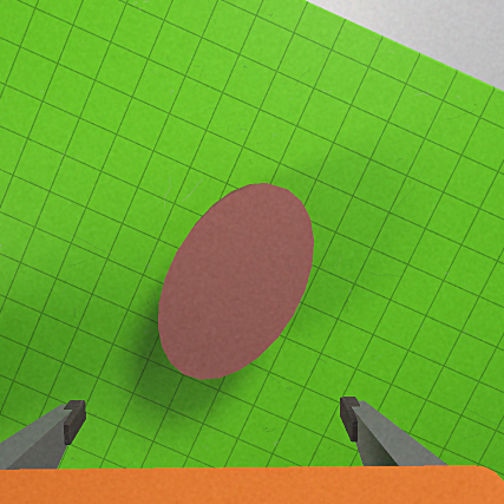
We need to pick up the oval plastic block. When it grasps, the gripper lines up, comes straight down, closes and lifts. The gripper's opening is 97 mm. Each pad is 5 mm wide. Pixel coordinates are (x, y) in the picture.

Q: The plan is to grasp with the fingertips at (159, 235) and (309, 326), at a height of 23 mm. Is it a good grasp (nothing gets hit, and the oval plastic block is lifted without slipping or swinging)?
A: Yes
